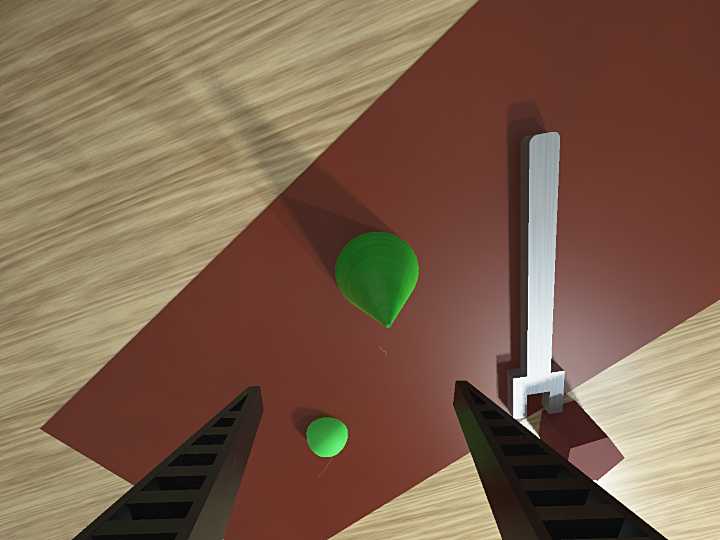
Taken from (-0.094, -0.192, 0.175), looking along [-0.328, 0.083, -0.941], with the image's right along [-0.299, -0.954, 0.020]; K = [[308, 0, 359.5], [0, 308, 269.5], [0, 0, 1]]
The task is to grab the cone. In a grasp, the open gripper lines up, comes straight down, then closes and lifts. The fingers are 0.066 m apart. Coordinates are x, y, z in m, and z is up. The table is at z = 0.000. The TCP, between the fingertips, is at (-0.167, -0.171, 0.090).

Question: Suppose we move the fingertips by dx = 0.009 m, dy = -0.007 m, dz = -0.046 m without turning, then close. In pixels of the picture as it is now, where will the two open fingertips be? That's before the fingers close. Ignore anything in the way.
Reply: (294, 308) and (434, 305)

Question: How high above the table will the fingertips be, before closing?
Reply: 0.044 m

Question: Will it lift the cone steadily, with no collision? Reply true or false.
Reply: true
